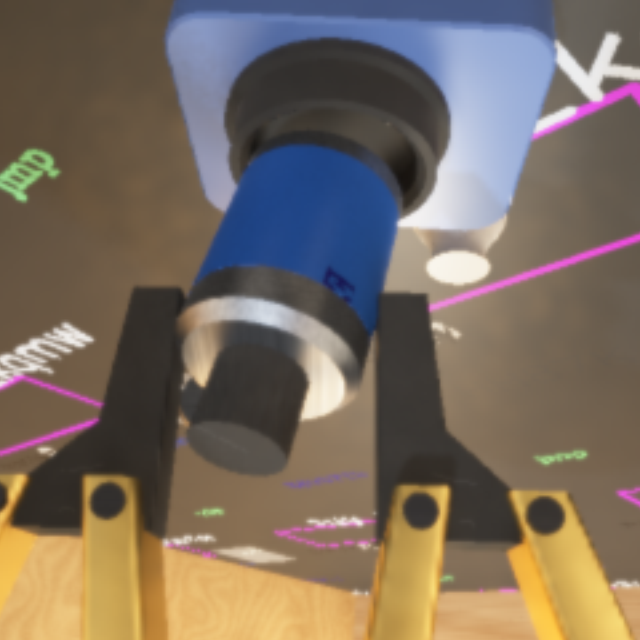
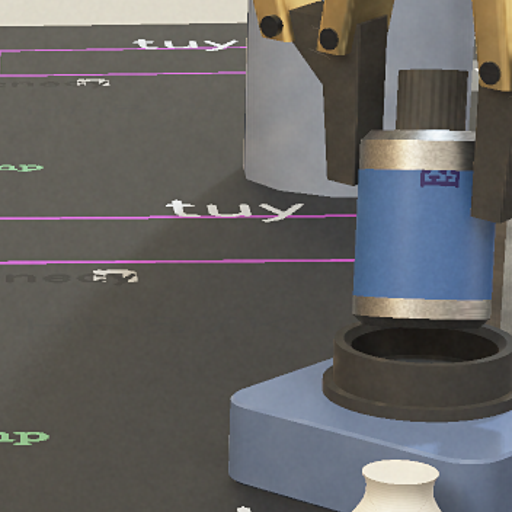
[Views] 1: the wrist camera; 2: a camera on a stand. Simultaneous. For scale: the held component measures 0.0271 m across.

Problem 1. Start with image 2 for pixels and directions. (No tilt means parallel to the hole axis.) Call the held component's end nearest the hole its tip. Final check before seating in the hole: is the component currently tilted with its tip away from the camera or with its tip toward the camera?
It is tilted with its tip 14° toward the camera.
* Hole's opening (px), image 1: (332, 173)
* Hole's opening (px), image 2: (424, 340)
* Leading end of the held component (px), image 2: (420, 325)
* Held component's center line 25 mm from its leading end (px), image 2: (426, 200)
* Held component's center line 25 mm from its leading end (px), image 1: (287, 298)
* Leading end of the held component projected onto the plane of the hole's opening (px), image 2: (419, 339)
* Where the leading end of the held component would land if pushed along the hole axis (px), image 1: (326, 174)
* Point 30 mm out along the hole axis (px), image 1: (316, 330)
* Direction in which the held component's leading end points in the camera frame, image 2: [-0.02, 0.99, 0.11]
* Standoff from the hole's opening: 2.9 mm
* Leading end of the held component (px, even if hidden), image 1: (325, 188)
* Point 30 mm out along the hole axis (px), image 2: (432, 194)
